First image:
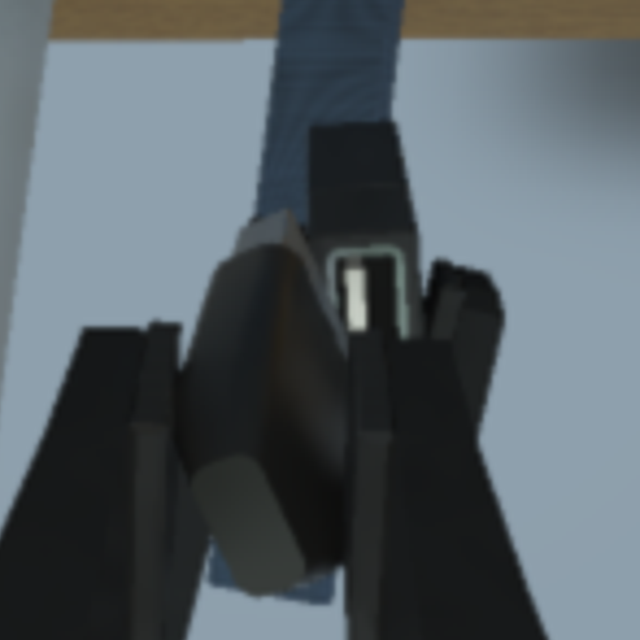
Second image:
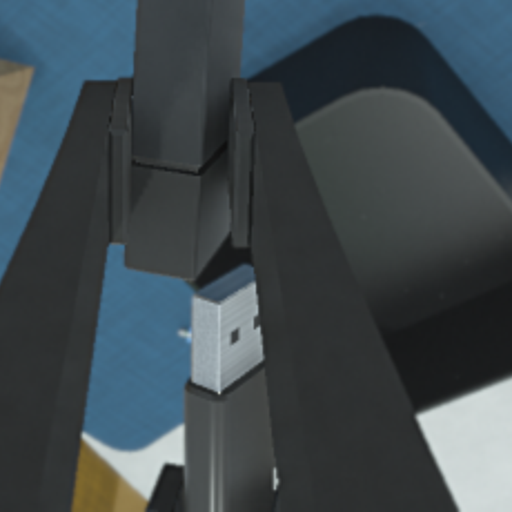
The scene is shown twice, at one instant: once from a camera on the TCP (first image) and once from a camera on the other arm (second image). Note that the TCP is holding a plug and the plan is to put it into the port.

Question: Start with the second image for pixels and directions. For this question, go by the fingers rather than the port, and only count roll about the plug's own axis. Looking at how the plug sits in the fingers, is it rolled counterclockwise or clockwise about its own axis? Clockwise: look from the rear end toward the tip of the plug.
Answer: counterclockwise
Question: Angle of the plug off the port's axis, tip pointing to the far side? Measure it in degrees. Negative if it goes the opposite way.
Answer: 1
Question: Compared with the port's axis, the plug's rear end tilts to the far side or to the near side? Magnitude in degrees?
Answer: 1° to the near side
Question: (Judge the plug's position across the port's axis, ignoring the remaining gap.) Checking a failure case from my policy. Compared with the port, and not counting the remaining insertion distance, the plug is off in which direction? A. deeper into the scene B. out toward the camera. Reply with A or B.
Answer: A
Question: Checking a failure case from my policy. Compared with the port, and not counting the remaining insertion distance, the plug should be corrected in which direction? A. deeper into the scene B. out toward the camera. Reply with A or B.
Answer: B
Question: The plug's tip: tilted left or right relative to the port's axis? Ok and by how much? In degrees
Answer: 3° left
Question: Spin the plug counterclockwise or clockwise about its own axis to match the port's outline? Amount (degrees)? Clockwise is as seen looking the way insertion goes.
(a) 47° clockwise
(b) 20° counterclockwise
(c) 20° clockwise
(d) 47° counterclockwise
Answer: c
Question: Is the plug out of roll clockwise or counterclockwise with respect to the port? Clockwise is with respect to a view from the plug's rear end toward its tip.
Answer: counterclockwise
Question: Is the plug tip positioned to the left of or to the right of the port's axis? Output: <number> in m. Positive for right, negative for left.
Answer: 0.007
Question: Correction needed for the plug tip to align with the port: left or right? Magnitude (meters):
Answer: 0.007 m left
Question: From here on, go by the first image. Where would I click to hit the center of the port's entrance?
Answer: (368, 327)
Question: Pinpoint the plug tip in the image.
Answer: (294, 284)
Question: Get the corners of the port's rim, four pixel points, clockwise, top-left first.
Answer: (334, 256), (395, 252), (403, 396), (342, 400)
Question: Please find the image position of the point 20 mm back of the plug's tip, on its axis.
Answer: (277, 374)
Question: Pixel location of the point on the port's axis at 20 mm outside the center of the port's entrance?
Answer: (378, 418)
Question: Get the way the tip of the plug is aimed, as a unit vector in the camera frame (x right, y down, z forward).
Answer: [0.06, -0.24, 0.97]
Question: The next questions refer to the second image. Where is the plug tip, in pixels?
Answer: (232, 282)
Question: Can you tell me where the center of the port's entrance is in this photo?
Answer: (179, 250)
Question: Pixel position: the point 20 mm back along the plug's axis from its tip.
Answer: (231, 425)
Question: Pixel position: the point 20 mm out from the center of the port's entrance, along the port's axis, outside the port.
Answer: (170, 398)
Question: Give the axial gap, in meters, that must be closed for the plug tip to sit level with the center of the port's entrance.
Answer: 0.006 m
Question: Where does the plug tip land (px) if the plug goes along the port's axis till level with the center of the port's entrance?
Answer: (235, 240)
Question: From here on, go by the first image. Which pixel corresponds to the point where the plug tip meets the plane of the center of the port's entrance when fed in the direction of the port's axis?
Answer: (294, 262)
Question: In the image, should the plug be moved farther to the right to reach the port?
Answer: Yes
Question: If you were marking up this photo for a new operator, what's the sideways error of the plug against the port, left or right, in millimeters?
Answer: Left, 6 mm
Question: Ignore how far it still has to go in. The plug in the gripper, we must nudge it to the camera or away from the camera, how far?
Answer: Away from the camera, 6 mm.
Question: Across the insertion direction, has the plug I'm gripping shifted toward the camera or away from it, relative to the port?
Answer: It has shifted toward the camera.
